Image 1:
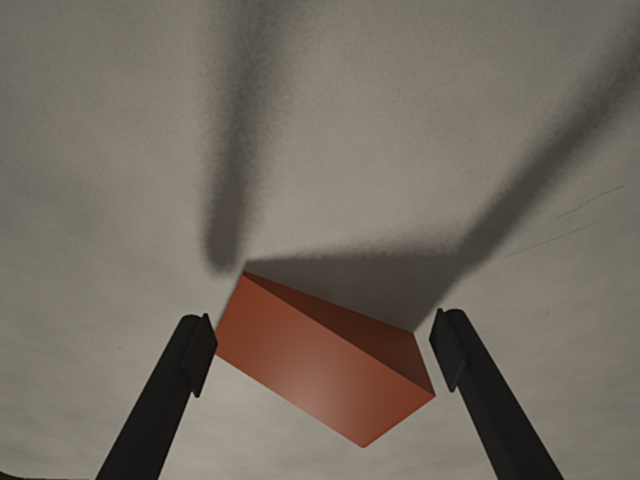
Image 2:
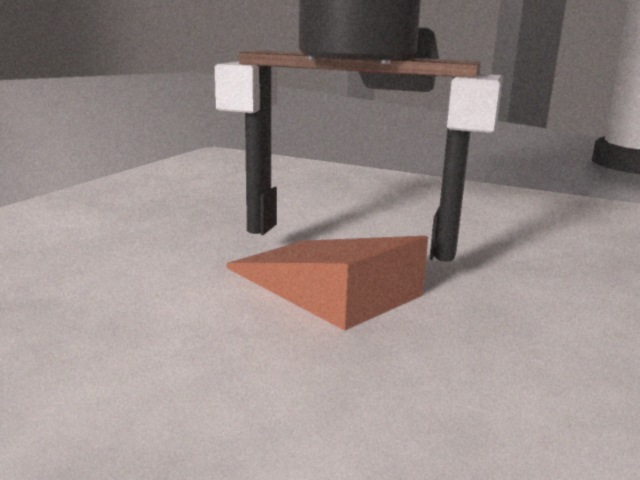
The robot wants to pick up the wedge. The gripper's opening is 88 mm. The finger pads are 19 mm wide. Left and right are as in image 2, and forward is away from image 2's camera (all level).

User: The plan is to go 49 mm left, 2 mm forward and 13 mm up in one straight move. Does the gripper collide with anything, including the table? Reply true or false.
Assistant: true
